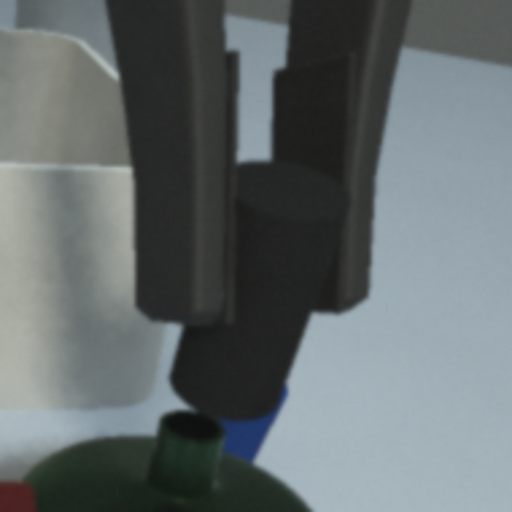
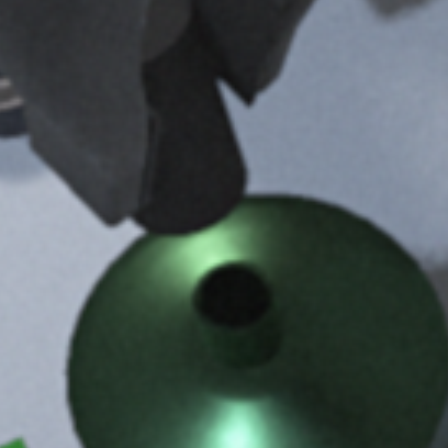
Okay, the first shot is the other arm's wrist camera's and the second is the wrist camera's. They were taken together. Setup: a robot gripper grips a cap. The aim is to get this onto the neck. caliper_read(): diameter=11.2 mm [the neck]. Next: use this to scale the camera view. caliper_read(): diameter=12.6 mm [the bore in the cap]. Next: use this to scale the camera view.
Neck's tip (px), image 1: (192, 425)
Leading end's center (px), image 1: (223, 388)
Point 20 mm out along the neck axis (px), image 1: (218, 314)
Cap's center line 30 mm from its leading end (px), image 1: (282, 203)
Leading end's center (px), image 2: (185, 186)
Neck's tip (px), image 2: (232, 296)
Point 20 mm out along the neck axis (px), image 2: (207, 220)
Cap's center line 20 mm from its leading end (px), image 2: (146, 85)
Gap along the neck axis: 13 mm
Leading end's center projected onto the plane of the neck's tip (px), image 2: (202, 235)
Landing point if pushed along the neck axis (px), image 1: (205, 459)

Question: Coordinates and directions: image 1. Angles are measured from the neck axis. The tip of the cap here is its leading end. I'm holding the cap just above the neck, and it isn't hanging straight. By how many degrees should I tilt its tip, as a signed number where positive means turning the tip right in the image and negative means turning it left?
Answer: 3°

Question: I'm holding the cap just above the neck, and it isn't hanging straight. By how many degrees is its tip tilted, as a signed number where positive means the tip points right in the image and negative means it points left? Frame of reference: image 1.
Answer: -3°

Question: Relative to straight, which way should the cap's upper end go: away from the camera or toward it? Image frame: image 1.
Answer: Its upper end should go away from the camera.

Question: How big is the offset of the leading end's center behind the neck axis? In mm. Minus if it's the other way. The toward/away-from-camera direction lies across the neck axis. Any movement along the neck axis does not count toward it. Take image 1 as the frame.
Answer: -10

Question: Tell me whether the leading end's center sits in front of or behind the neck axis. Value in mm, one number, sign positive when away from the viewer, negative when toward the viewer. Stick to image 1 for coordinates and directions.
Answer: -10

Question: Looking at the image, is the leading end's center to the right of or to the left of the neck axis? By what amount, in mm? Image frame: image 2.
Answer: Left, 1 mm
